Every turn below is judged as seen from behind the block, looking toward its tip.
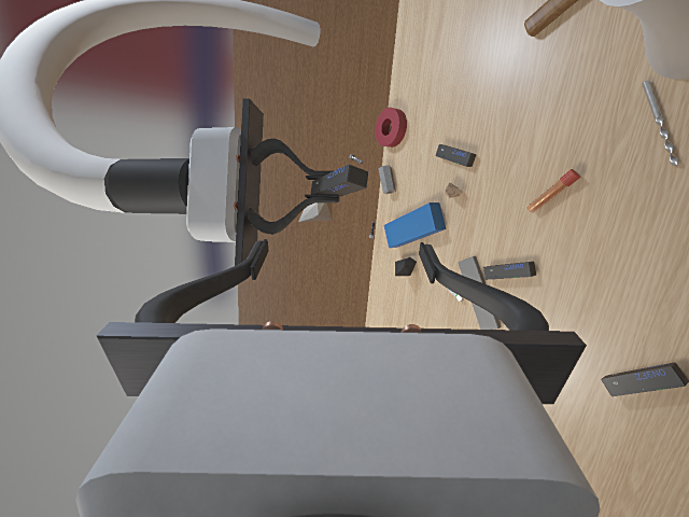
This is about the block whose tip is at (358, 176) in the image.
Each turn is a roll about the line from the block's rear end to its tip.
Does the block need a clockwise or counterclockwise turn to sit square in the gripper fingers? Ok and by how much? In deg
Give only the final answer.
7° clockwise
